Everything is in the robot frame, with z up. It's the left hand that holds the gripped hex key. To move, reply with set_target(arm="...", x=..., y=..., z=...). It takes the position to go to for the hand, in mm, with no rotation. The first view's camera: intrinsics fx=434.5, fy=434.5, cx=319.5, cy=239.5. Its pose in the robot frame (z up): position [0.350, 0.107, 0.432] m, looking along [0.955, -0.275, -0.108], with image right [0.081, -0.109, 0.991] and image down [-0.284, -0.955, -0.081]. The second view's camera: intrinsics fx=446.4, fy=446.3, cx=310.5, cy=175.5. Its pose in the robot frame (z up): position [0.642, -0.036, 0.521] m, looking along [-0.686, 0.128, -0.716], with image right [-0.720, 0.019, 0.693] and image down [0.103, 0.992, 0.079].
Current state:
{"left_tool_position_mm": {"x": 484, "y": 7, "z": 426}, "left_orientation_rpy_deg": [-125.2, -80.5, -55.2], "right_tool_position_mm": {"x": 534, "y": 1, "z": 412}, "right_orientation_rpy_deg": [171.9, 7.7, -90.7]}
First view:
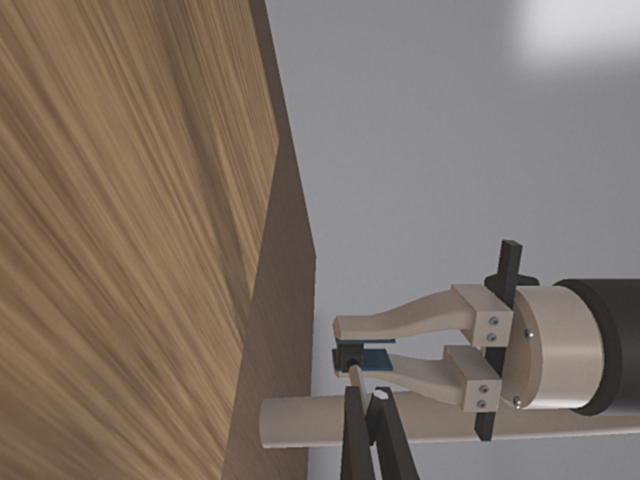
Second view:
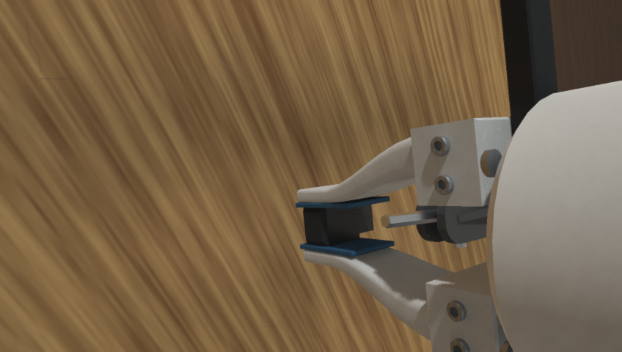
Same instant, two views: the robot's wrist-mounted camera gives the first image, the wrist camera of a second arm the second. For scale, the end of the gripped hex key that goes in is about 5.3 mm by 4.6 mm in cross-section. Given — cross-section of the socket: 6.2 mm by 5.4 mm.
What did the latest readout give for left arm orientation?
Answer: [-125.2, -80.5, -55.2]
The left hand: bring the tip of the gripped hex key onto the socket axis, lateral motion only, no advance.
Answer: set_target(arm="left", x=484, y=3, z=426)
